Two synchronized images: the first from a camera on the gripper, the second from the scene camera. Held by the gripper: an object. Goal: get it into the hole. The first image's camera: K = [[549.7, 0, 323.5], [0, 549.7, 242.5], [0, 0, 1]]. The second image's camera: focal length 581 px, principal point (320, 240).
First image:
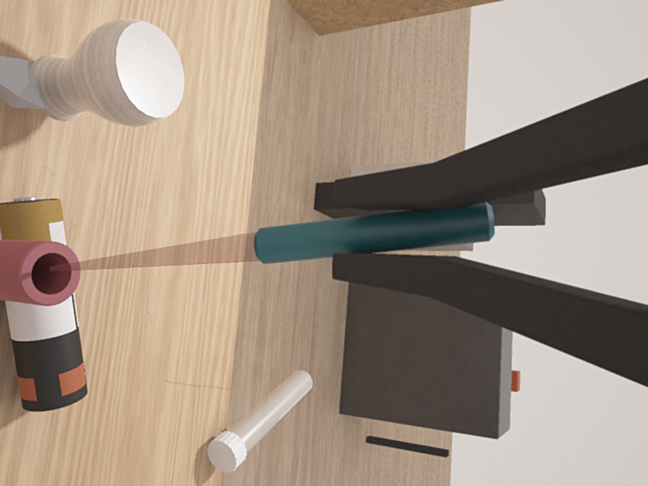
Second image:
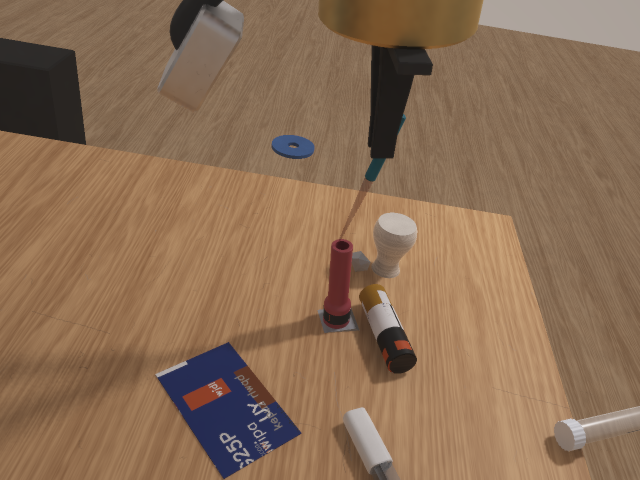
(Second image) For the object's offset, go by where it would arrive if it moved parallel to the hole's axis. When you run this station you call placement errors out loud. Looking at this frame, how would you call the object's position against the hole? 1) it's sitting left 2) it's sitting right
1
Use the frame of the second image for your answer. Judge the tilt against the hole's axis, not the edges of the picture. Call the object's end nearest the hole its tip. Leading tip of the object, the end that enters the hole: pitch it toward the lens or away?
Away
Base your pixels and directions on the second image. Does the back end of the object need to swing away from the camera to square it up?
No
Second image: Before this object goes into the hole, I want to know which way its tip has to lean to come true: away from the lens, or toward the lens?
Away from the lens
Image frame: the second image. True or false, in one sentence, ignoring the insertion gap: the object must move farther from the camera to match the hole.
False, it must not move farther from the camera.
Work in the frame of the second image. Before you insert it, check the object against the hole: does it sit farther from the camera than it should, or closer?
Farther
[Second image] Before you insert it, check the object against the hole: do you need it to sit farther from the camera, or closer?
Closer
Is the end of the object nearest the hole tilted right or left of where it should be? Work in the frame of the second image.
left
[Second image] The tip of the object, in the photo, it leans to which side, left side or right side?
left
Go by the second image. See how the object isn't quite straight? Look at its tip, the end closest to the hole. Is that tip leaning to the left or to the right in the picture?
Left
